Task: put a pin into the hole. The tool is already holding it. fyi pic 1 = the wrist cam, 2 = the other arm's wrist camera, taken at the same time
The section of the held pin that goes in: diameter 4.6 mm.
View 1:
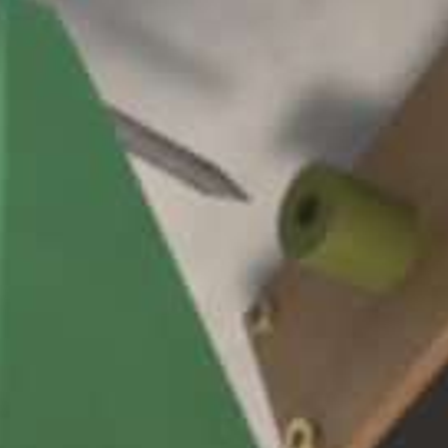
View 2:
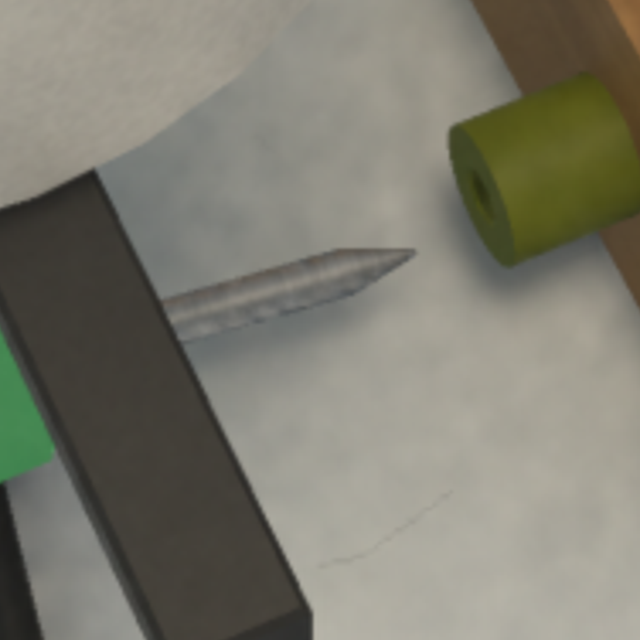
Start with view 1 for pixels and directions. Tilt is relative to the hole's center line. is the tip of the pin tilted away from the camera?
yes
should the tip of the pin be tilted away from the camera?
no
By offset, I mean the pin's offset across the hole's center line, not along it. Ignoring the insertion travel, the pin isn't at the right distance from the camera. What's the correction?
Bring it closer to the camera.
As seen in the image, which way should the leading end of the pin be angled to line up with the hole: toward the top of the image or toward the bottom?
top
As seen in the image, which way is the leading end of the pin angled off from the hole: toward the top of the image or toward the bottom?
bottom
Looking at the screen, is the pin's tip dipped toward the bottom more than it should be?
Yes
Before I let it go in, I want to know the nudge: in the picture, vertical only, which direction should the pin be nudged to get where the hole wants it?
Up
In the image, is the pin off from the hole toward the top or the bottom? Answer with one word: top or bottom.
bottom
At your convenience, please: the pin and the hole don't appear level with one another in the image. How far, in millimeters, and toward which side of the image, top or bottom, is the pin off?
Toward the bottom, 2.1 mm
